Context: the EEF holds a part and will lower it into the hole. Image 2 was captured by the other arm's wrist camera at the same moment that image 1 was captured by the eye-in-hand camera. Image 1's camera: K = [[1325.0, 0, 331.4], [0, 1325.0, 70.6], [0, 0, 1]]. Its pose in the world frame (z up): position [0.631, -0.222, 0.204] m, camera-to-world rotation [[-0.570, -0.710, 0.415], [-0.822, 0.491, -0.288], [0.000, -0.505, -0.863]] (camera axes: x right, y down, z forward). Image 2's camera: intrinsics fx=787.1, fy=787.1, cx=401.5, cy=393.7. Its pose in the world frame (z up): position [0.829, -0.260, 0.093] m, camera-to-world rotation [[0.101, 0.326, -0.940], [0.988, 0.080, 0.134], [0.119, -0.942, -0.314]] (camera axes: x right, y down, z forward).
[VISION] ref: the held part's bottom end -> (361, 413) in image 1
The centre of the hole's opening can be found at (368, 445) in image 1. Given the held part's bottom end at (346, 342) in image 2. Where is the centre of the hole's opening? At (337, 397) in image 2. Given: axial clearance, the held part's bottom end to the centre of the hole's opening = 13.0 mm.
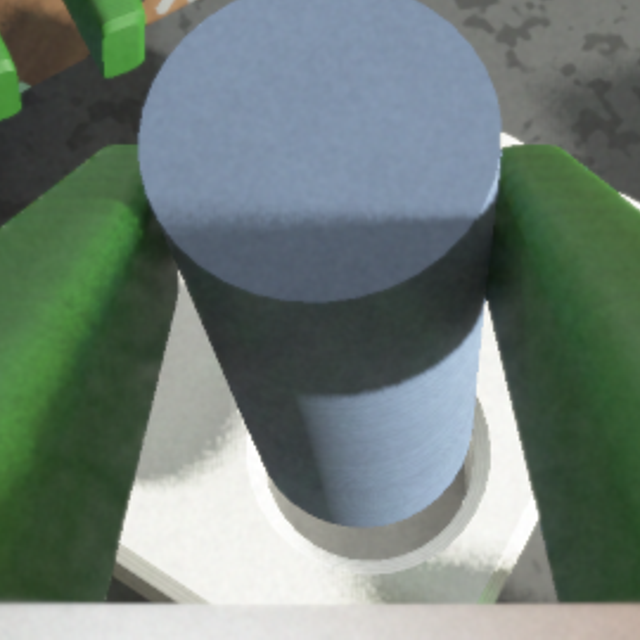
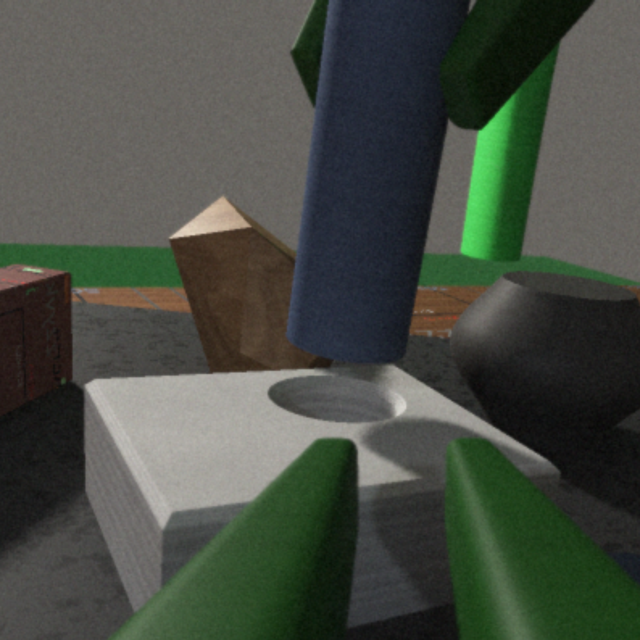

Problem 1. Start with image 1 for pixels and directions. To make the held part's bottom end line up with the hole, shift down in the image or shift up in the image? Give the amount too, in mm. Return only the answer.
0.4 mm down

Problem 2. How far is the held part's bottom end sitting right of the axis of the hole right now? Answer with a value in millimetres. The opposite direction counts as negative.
-1.1

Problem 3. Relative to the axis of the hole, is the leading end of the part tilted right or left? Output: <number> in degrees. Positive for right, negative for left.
4

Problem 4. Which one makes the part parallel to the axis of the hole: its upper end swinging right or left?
Right
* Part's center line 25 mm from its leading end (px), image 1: (351, 343)
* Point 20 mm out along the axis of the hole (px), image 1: (372, 399)
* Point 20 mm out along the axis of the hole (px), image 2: (346, 309)
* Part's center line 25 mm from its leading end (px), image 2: (364, 227)
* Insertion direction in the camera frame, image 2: [-0.12, 0.94, 0.31]
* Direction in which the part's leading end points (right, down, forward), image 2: [-0.17, 0.92, 0.34]
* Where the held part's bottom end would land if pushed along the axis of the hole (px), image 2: (340, 399)
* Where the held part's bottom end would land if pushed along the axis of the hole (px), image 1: (359, 442)

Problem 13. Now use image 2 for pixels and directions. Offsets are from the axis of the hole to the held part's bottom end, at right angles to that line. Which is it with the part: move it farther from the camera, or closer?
Move it farther from the camera, 1.0 mm.

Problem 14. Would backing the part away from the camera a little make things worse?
No
